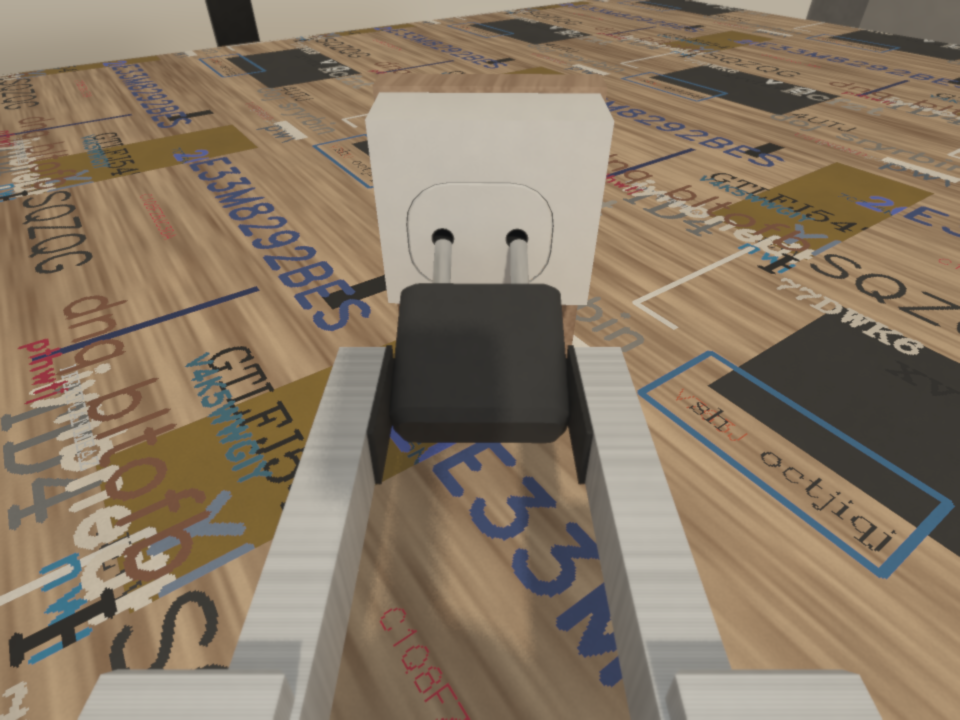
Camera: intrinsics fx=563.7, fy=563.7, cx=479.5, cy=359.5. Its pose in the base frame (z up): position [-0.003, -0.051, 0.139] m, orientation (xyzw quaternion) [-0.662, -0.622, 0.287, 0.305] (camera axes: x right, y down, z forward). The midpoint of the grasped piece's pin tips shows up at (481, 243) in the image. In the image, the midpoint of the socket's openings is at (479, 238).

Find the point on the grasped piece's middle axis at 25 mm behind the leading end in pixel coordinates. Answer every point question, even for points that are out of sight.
(480, 326)
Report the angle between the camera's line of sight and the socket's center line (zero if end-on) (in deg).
28
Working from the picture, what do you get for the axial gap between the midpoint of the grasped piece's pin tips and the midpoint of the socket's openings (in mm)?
3
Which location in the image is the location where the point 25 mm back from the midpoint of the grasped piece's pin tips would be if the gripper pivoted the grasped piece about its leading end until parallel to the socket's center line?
(479, 300)
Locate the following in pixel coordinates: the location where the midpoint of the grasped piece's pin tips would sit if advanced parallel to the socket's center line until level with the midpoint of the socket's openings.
(481, 238)
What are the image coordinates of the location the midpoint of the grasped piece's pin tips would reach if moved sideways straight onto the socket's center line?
(479, 243)
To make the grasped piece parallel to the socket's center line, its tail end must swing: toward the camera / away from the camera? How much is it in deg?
19 degrees toward
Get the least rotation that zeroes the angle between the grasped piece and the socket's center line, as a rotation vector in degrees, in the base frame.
[-1, -19, 0]
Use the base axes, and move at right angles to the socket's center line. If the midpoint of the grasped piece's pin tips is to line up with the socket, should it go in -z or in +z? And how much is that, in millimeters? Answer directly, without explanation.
0 mm
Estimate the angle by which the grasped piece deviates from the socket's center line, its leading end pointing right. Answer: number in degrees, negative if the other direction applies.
-1
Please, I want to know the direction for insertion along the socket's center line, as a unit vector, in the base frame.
[-1.00, 0.08, 0.00]
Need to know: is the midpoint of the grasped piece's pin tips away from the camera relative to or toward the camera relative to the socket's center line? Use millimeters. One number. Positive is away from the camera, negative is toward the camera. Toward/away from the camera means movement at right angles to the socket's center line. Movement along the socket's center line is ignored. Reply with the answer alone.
0
